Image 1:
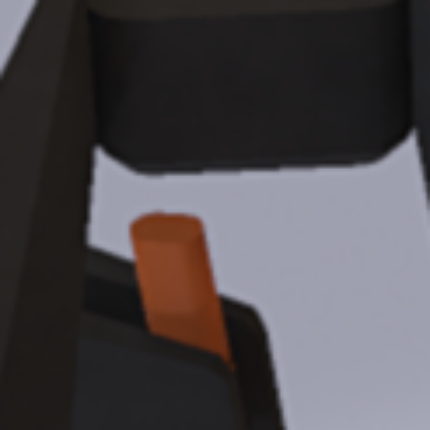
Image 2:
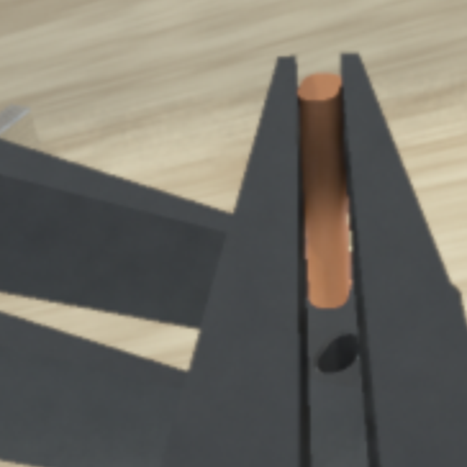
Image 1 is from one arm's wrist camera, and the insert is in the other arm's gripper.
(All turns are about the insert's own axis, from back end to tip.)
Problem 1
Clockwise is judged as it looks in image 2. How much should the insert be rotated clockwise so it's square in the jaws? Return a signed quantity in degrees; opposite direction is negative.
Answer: -11
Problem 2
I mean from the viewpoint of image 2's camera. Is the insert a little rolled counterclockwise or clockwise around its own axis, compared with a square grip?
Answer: Clockwise
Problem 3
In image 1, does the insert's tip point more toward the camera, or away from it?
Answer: Toward
